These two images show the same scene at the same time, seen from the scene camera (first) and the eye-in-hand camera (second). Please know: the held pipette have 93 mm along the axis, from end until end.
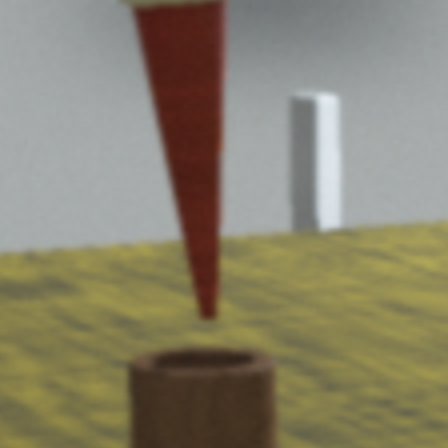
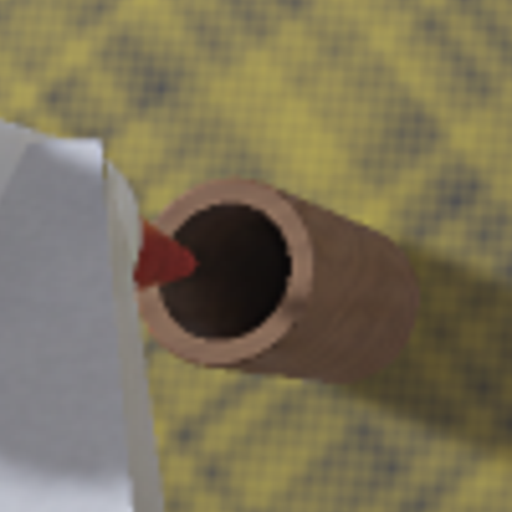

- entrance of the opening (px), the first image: x=202, y=359
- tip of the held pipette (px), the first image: x=209, y=318
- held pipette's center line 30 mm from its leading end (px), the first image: x=185, y=70
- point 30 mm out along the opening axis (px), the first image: x=196, y=110
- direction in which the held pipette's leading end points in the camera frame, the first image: [0.07, 0.96, 0.28]
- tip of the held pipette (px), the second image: x=184, y=264
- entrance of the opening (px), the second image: x=224, y=271
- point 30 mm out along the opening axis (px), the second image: x=103, y=238
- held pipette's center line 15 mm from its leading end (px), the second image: x=136, y=256
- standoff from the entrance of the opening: 4.7 mm
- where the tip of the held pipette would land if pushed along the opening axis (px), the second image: x=201, y=268
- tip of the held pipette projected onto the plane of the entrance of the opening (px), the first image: x=210, y=356
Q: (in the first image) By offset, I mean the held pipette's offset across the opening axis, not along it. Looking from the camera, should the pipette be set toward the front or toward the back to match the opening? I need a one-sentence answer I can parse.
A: It should be set toward the front.
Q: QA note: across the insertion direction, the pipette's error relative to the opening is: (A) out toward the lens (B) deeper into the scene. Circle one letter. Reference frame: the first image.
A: B
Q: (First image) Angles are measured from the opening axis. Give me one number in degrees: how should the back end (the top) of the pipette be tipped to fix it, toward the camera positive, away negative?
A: -3.3°
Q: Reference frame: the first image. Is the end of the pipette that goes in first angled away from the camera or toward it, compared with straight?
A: away
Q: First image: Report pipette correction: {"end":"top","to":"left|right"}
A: {"end":"top","to":"right"}
